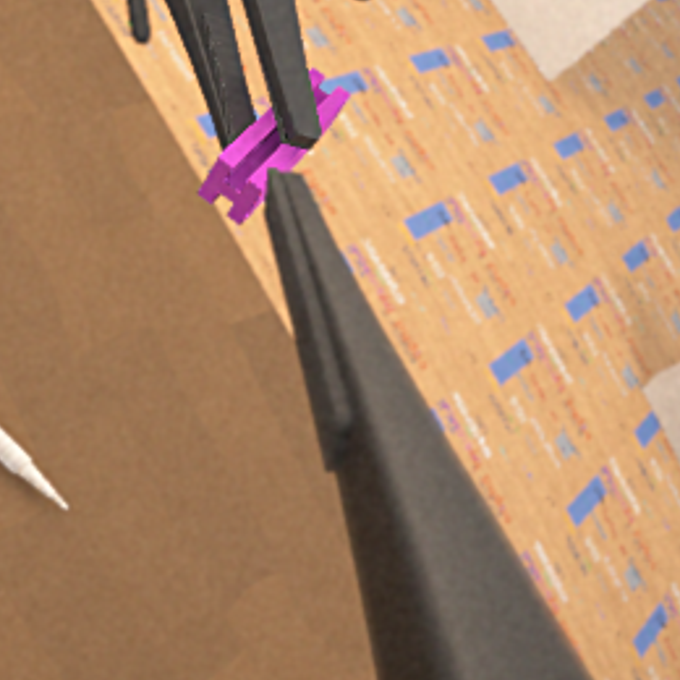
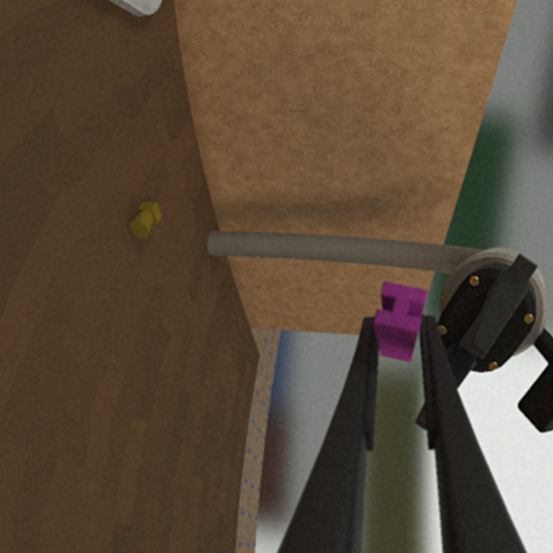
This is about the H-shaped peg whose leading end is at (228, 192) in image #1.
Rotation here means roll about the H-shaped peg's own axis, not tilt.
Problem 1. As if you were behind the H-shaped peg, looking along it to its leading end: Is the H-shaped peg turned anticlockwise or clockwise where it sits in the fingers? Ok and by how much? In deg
clockwise, 13°
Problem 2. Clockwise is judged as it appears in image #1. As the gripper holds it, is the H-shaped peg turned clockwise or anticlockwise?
anticlockwise
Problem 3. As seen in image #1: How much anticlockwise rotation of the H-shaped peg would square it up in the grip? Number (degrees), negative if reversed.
-13
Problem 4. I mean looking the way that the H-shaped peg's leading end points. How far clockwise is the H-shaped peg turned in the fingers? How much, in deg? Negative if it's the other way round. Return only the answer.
13
